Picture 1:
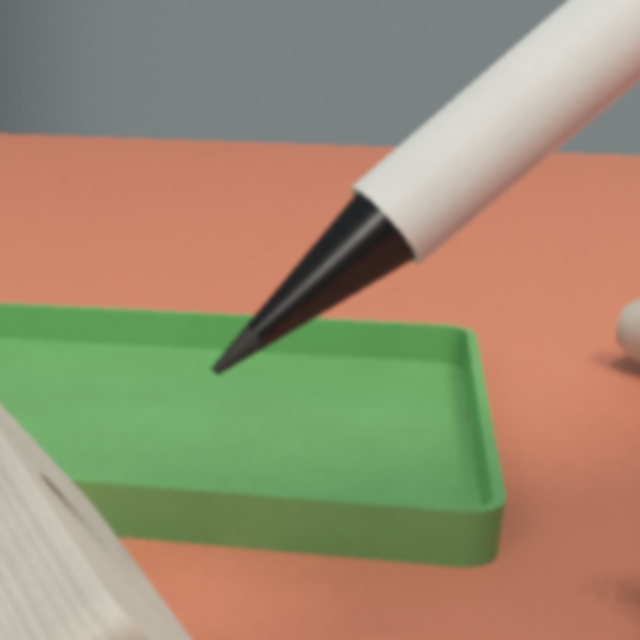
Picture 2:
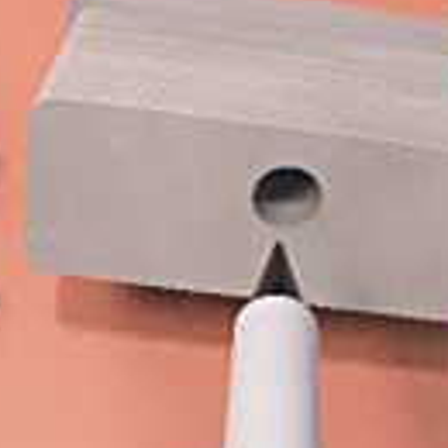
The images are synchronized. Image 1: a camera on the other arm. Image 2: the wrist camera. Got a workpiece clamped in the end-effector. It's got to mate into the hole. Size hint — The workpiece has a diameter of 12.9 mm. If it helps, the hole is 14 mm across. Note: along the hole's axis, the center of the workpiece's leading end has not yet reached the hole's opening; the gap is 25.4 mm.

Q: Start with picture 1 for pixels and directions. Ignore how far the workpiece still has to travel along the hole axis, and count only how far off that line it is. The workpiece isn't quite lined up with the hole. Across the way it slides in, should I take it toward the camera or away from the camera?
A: away
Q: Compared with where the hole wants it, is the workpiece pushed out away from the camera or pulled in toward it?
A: Pulled in
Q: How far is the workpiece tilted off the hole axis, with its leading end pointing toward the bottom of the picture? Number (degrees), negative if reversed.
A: -0.9
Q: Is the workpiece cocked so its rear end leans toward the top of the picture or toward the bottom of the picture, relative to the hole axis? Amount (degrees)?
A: Down, 0.9°
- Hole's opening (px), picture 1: (74,511)
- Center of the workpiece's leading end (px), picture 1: (213,372)
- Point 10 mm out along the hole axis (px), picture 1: (131,462)
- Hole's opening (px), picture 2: (287,198)
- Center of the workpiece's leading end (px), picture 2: (278,244)
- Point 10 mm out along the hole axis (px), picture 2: (288,221)
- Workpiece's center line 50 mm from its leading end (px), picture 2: (273,421)
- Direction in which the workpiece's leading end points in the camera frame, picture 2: [0.02, -0.51, 0.86]
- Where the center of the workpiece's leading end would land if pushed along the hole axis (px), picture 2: (276,181)
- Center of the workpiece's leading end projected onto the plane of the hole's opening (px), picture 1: (64,503)
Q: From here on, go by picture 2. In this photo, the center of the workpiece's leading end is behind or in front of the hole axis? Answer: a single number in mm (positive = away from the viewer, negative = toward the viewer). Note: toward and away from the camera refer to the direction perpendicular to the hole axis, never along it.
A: -3.8
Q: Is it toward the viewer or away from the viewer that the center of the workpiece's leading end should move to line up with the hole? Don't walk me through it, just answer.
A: Away
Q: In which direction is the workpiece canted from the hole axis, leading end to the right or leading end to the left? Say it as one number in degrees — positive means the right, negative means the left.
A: 1.9
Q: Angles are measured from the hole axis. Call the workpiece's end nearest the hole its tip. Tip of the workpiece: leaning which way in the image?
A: Right
